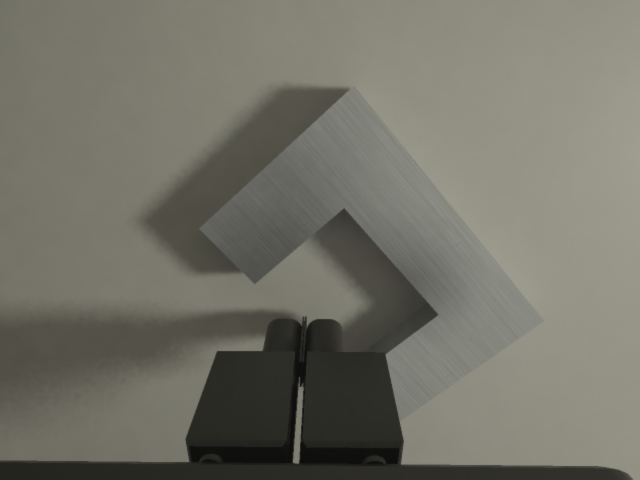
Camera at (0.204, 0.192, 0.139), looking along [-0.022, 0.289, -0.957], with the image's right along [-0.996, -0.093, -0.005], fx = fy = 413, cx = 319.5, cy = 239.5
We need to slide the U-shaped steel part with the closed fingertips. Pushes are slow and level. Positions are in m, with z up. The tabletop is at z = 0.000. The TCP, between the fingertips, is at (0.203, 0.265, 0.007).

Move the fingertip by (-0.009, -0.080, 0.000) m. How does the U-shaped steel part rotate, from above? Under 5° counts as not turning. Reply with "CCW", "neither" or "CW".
CW
